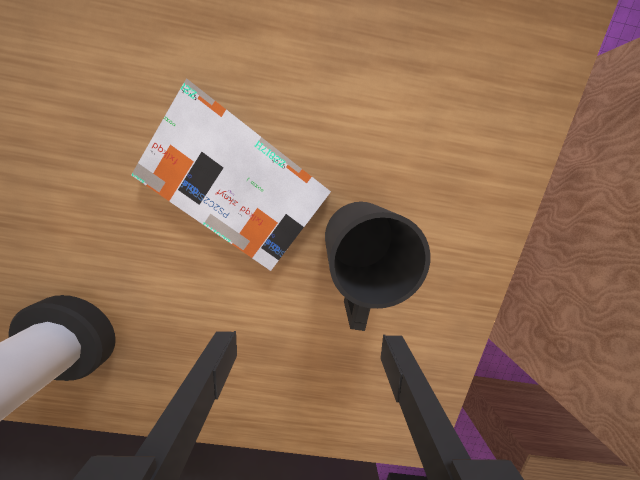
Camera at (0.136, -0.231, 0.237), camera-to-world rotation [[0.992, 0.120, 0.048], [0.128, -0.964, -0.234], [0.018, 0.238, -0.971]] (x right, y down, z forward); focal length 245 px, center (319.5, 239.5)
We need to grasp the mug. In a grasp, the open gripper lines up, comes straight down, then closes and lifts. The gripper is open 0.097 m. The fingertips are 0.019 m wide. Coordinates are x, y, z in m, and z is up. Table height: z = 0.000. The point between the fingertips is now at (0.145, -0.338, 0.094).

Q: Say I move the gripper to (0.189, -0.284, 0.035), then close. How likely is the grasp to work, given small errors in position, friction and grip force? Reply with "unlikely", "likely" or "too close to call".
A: likely

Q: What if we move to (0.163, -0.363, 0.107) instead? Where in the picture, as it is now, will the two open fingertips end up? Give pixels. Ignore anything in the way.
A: (256, 392) and (406, 395)

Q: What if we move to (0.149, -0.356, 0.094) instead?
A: (240, 366) and (381, 369)
